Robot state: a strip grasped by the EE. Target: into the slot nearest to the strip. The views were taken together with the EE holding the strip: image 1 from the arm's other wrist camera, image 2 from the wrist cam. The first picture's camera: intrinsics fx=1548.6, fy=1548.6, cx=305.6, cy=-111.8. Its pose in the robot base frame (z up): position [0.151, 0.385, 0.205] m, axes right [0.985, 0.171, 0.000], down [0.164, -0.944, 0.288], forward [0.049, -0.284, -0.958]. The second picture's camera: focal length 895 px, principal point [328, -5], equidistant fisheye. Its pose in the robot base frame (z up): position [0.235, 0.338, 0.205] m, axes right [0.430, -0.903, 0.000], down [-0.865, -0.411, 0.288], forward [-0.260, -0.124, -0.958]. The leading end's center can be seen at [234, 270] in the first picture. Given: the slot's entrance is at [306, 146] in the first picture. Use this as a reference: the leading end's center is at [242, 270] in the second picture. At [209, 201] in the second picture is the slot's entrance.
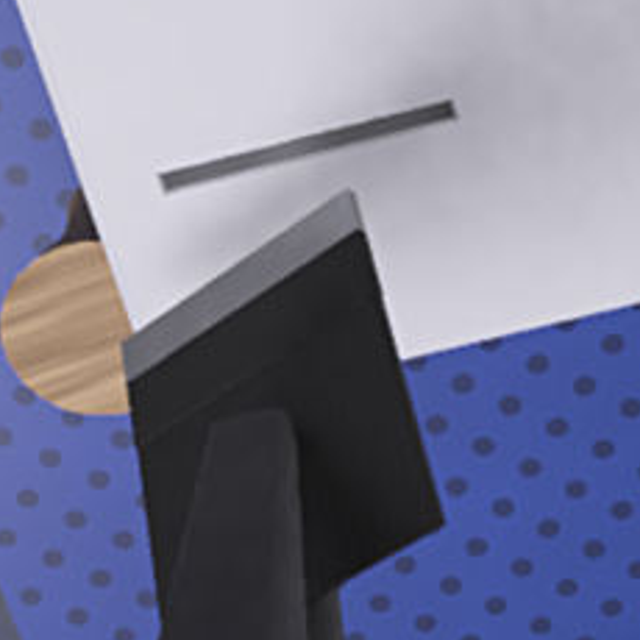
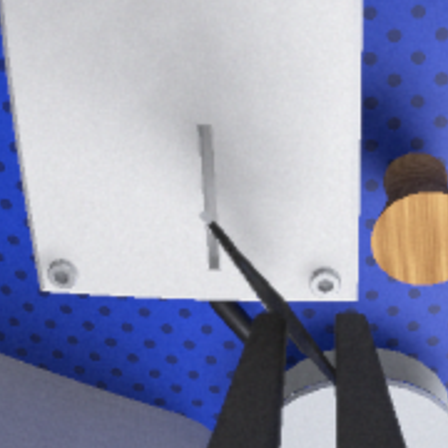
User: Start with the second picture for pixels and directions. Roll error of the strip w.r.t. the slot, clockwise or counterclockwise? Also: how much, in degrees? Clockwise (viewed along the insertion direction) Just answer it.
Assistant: 27° counterclockwise
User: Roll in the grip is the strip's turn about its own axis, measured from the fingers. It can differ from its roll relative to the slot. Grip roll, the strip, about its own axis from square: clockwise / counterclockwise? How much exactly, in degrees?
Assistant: 28° counterclockwise
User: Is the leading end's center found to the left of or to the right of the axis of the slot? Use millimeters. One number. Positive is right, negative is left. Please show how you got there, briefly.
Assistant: Leading end at [242, 270], slot at [209, 201]
Gap along the axis ≈ 7.9 mm
Pushed straight in, it lands at [246, 243]
Its miss has a component of 44.6 px right
Scale that way ≈ 6.13 px/mm
Offset = 44.6 / 6.13 = 7.3 mm
Answer: 7.3
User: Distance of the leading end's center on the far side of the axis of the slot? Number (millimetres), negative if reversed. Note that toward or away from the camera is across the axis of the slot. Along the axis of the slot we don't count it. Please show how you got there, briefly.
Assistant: The second picture: leading end at [242, 270], slot at [209, 201]
The first picture: leading end at [234, 270], slot at [306, 146]
Let g be the gap along the axis, d the offset away from the second picture's camera, and s the offset to the right in the second picture
s ≈ 7.3 mm
In the second picture it looks 9.5 mm out along the axis: 0.51 g + 0.86 d - 0.04 s = 9.5
In the first picture it looks -6.2 mm across the axis (right is positive): -1.0 d + 0.06 s = -6.2
Solving: g = 8.0 mm, d = 6.6 mm
Answer: 6.6
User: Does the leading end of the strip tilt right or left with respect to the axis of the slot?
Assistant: left
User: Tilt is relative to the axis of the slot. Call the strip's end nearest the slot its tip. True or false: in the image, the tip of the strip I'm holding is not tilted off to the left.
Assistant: False
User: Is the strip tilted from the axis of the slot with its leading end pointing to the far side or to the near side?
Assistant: far side
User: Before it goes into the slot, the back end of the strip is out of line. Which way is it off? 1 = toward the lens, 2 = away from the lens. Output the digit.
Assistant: 1
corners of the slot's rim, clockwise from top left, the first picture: [159, 174], [450, 100], [455, 118], [165, 192]
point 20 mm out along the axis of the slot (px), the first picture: [306, 263]
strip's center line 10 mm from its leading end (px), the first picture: [255, 373]
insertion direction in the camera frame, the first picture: [0.00, -0.29, 0.96]
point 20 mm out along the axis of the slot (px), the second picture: [192, 270]
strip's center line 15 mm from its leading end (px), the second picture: [282, 315]
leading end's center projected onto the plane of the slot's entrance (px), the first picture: [238, 224]
